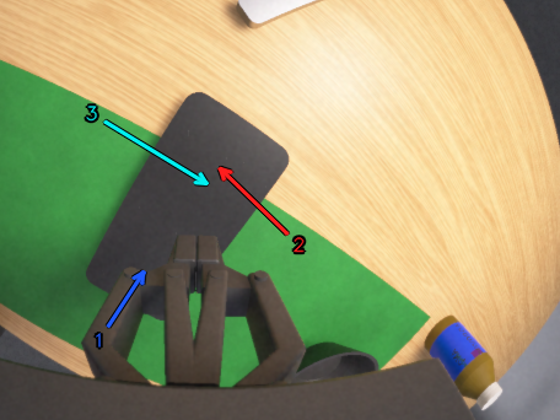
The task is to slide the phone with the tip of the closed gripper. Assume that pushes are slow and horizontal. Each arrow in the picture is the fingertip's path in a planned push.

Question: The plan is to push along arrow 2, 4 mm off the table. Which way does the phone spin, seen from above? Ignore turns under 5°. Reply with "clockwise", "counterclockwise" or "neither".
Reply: counterclockwise
